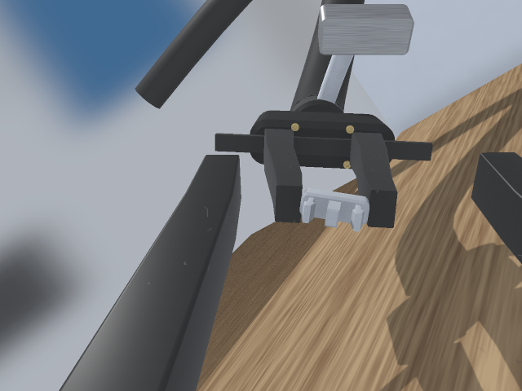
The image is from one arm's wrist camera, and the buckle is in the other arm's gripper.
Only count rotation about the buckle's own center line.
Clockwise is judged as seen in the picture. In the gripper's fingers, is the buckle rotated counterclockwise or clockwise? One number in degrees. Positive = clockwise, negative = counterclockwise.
5
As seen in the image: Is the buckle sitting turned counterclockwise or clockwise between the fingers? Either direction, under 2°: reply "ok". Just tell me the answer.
clockwise
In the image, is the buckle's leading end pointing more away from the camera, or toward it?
toward
